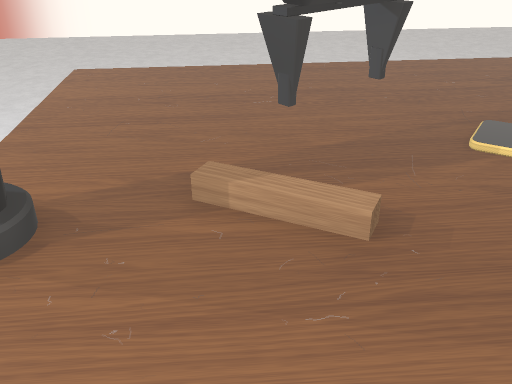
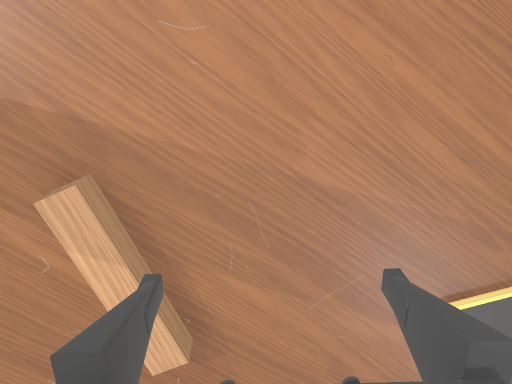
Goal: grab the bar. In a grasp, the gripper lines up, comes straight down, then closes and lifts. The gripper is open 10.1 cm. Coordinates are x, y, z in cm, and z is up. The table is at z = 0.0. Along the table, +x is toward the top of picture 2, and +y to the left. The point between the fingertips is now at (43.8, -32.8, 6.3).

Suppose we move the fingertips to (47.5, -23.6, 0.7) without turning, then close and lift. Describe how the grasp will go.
A finger catches its edge, and pushes it aside.
